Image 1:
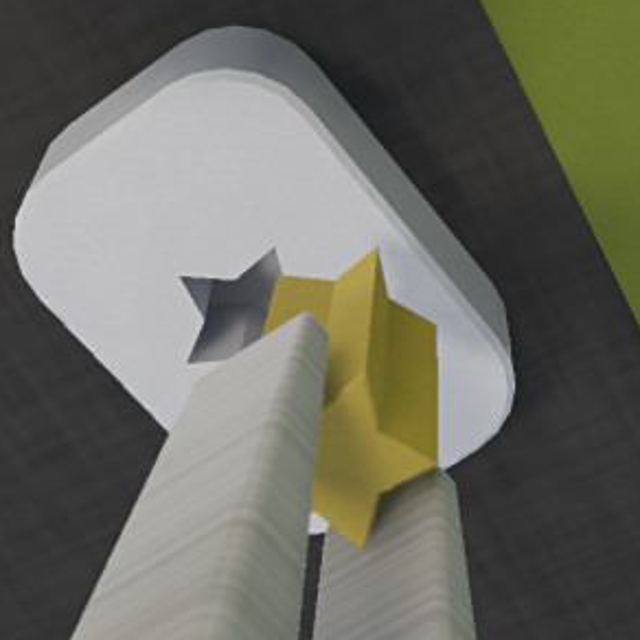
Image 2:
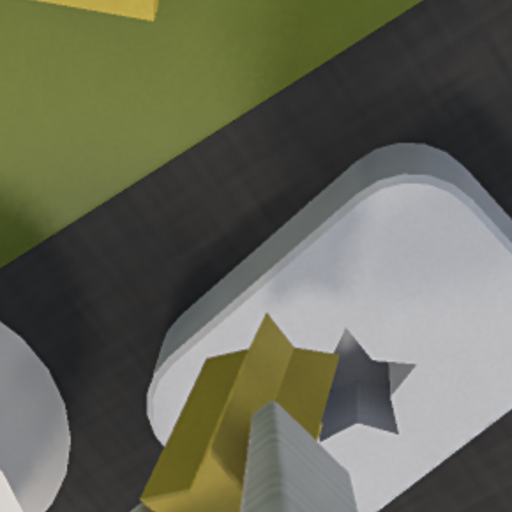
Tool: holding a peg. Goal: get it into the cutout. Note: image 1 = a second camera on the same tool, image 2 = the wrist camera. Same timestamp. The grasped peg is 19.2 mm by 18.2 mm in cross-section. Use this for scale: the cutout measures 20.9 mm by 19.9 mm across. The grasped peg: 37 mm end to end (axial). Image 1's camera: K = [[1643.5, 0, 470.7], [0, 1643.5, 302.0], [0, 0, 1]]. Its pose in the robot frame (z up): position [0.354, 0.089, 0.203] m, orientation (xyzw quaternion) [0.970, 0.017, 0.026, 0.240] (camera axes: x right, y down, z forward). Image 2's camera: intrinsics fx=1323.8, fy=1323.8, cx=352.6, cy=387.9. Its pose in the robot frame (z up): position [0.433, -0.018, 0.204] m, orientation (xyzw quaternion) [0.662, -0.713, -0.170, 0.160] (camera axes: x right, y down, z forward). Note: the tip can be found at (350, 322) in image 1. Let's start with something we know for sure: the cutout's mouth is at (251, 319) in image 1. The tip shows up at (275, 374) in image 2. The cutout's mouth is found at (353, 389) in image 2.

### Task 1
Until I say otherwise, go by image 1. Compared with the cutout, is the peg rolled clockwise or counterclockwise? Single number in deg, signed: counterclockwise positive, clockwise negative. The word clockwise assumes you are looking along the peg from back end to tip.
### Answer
-1.1
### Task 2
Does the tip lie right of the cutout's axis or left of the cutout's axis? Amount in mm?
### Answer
Right, 11.8 mm
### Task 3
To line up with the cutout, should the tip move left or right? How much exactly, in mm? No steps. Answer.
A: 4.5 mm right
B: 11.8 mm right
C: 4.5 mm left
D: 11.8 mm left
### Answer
D
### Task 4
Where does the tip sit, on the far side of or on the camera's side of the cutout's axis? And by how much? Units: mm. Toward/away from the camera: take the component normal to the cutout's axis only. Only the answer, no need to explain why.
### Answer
Camera's side, 11.3 mm
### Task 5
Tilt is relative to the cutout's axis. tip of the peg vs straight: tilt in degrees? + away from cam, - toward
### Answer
+7.0°
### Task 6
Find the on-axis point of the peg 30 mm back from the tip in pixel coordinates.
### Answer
(336, 433)
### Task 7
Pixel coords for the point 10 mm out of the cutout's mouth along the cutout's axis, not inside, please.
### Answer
(245, 358)
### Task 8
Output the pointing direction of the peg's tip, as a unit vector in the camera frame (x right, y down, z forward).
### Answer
[-0.02, -0.35, 0.94]
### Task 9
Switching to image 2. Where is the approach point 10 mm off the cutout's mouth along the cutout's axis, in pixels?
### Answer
(353, 419)
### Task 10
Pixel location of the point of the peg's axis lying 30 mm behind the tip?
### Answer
(233, 490)
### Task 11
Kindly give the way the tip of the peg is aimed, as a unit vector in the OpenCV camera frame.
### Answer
[0.12, -0.48, 0.87]
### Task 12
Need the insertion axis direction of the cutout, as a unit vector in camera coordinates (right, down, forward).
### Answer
[0.00, -0.45, 0.89]
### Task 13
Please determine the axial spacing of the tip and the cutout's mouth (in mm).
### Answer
18.9 mm
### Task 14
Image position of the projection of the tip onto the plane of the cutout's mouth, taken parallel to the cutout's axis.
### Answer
(281, 320)
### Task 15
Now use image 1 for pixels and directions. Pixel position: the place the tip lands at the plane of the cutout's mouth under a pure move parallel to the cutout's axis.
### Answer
(353, 250)
